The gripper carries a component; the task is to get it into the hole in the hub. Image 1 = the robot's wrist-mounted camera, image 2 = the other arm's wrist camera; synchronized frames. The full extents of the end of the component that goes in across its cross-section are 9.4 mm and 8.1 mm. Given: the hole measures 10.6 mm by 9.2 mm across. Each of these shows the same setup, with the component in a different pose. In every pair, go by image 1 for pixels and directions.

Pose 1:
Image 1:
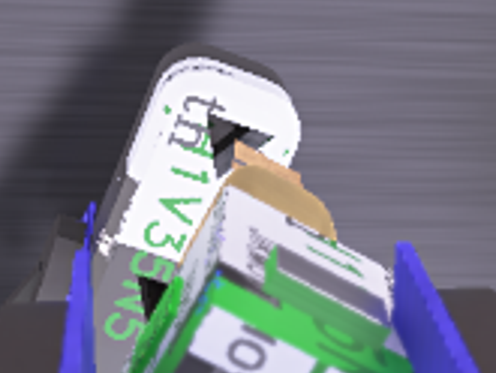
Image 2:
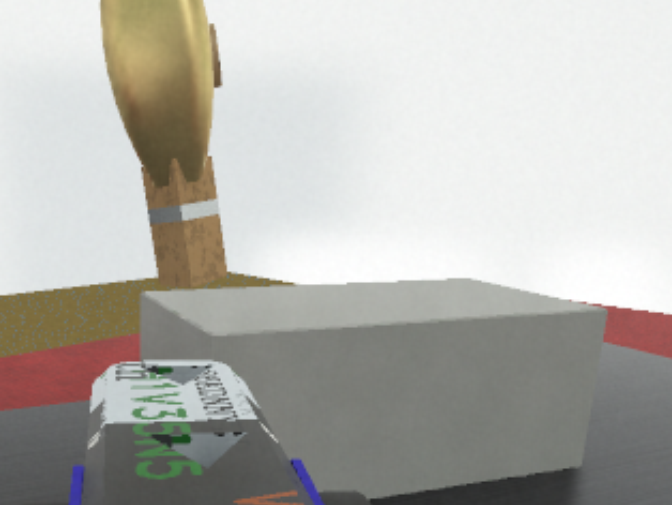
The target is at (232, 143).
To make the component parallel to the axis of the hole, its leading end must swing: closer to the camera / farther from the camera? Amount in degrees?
Closer, 8°
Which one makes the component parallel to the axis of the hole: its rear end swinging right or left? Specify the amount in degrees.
Right, 5°

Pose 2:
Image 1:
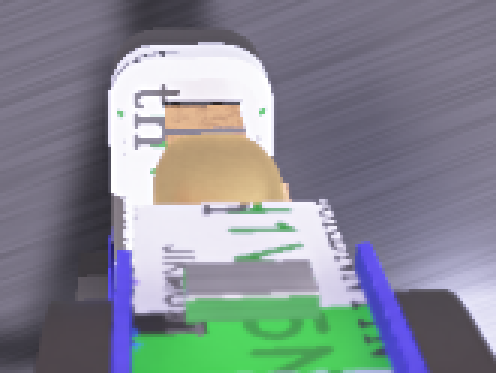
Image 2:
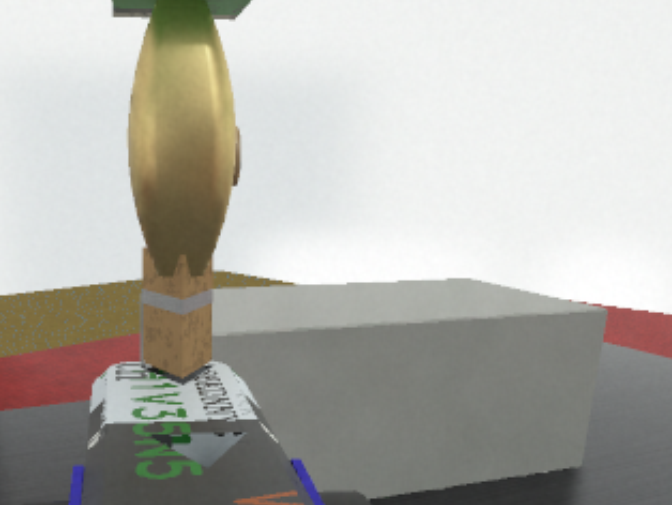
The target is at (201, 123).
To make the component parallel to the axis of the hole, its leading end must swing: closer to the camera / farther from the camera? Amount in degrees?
0°
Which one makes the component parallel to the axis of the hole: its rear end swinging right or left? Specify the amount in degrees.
0°

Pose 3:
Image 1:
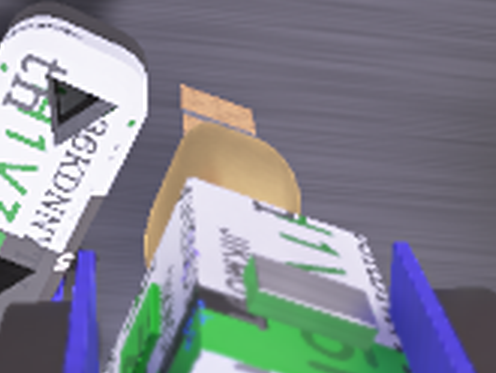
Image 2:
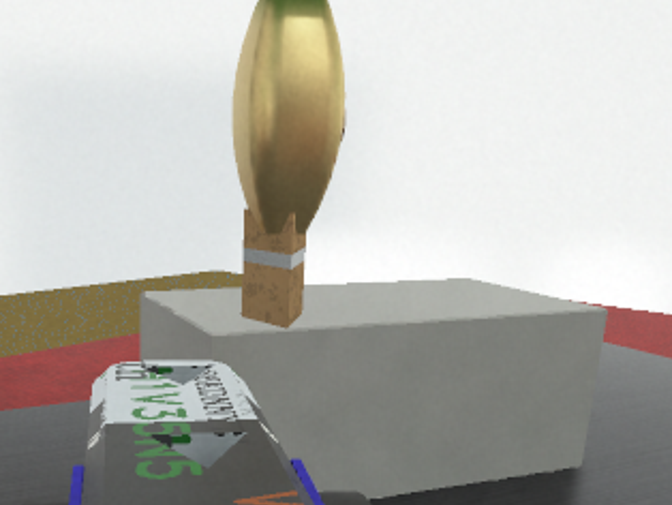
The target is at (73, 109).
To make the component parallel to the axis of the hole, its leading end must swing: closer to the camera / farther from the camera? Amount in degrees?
Farther, 1°
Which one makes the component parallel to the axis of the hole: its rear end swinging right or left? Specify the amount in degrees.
0°

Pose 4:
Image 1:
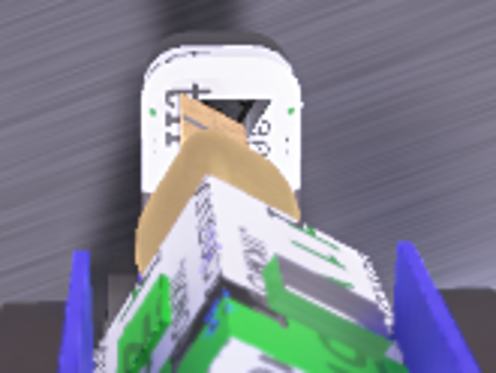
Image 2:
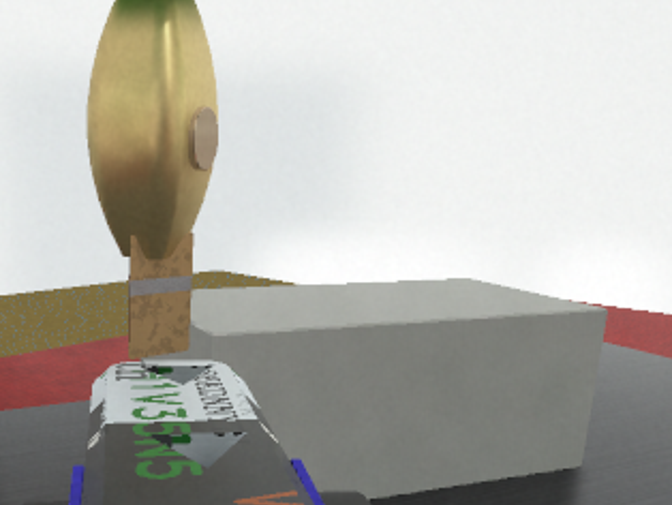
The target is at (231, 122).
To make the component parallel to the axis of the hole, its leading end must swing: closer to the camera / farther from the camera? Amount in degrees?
Farther, 2°
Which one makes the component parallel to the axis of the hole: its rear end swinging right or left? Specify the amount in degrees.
Left, 2°

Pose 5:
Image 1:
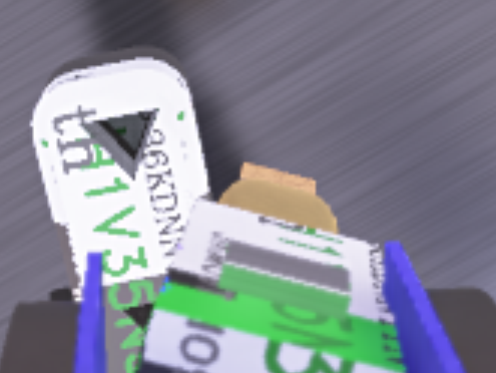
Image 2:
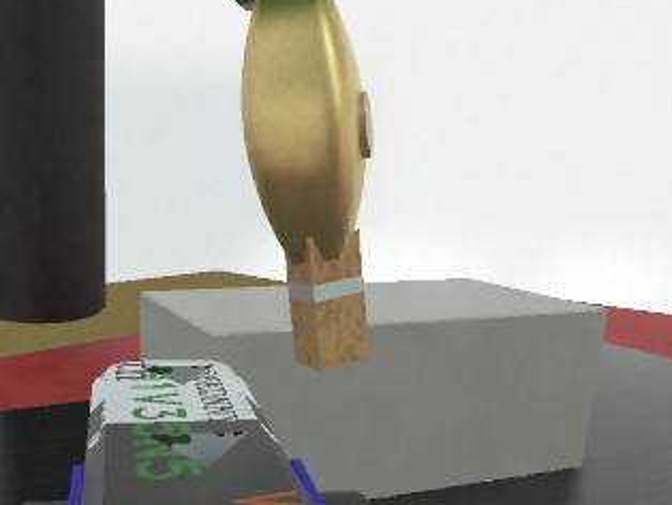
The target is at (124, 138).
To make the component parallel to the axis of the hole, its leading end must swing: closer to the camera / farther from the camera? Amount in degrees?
Closer, 5°
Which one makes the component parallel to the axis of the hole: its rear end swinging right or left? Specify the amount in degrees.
Right, 7°

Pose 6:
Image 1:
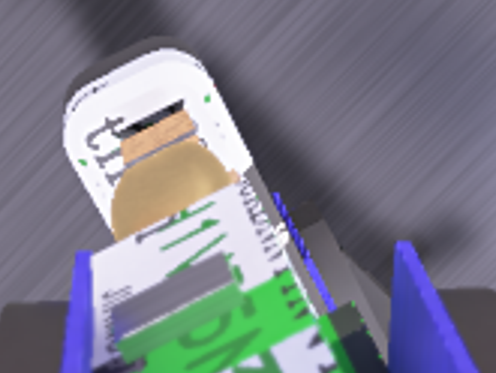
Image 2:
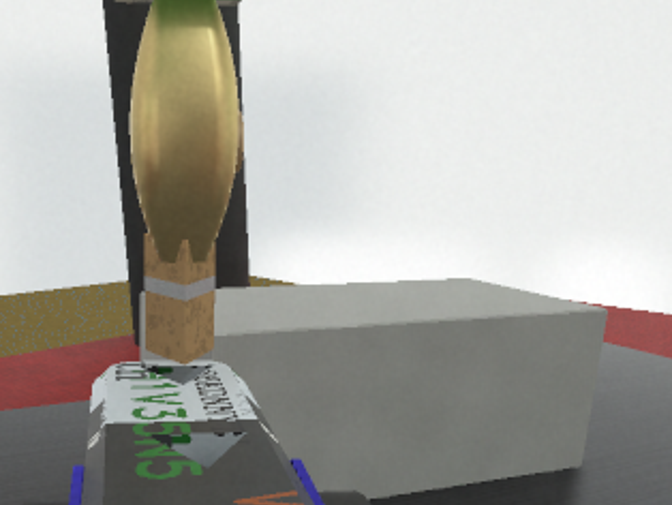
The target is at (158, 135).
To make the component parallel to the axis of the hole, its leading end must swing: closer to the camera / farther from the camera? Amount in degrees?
0°
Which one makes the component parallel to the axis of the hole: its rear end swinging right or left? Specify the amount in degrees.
0°
